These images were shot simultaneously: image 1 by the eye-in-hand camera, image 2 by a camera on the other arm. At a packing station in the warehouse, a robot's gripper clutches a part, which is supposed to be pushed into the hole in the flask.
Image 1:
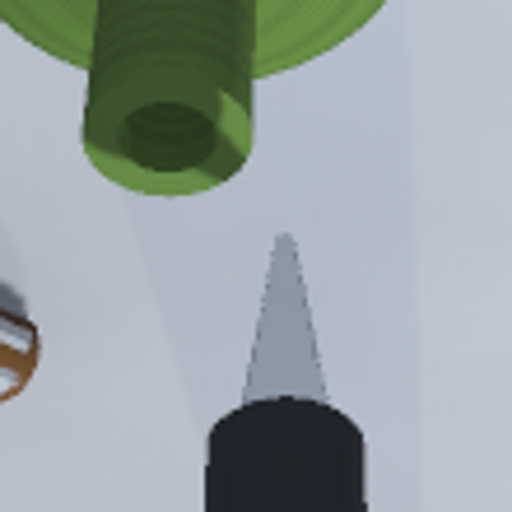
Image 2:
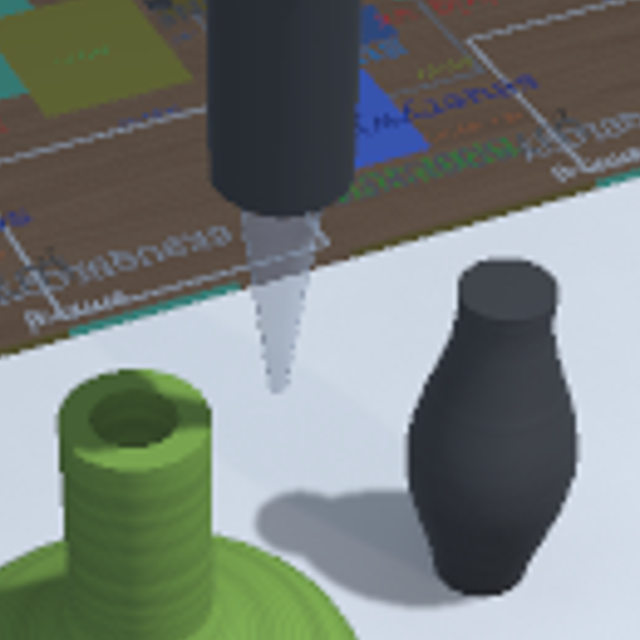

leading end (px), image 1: [284, 239]
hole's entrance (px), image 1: [167, 138]
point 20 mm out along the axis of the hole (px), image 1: [157, 291]
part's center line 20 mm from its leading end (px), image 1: [285, 398]
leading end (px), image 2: [277, 387]
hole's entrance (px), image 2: [134, 418]
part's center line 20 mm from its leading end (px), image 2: [280, 219]
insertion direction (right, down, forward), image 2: [-0.01, 0.64, 0.77]
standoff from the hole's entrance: 4.4 mm
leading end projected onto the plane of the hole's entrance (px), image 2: [277, 421]
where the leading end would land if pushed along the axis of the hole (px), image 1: [284, 208]
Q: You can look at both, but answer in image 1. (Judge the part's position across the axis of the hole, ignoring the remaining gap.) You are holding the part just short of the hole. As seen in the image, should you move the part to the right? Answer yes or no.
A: No
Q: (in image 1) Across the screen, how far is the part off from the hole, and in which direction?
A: 11.2 mm to the right
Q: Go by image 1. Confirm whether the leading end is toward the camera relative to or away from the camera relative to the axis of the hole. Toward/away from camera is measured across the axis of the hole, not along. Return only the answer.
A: away
